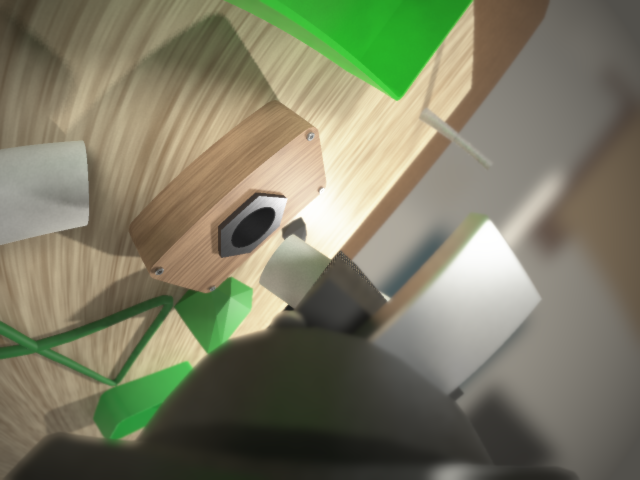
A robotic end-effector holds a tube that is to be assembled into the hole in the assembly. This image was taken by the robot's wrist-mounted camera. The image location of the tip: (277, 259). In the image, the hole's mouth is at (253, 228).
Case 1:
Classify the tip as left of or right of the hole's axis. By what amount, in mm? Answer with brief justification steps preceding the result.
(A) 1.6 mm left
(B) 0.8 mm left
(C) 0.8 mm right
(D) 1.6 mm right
Tip at (277, 259), hole at (253, 228)
Gap along the axis ≈ 24.2 mm
Pushed straight in, it lands at (248, 226)
Its miss has a component of 3.1 px left
Scale that way ≈ 1.92 px/mm
Offset = 3.1 / 1.92 = 1.6 mm
Answer: A
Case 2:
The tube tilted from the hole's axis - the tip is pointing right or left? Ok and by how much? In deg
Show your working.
Tip at (277, 259)
10 mm back along its center line: (294, 271)
If it were straight, that would be at (291, 275)
The difference has a component of 4.9 px right
At about 2.13 px/mm, that's 4.9 / 2.13 = 2.3 mm
Its rear end leans asin(2.3 / 10) = 13° that way, so its tip points left
Answer: 13° left
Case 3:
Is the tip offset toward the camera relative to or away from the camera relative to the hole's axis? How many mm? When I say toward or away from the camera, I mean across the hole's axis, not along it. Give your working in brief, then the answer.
Tip at (277, 259), hole at (253, 228)
Gap along the axis ≈ 24.2 mm
Pushed straight in, it lands at (248, 226)
Its miss has a component of 5.3 px toward the camera
Scale that way ≈ 0.9 px/mm
Offset = 5.3 / 0.9 = 5.9 mm
Answer: 5.9 mm toward
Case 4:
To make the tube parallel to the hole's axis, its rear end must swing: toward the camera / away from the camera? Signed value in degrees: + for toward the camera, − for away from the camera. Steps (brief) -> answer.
If it were straight, the tube would be seen about 71° from end-on
It's seen about 78° from end-on
Its rear end leans 78 - 71 = 7° away from the camera, so its tip points toward the camera
Answer: 7
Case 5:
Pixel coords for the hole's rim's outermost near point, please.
(245, 217)
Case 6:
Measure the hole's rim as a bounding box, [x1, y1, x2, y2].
[231, 206, 275, 247]
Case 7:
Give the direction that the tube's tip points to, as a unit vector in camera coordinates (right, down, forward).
[-0.83, -0.55, 0.13]
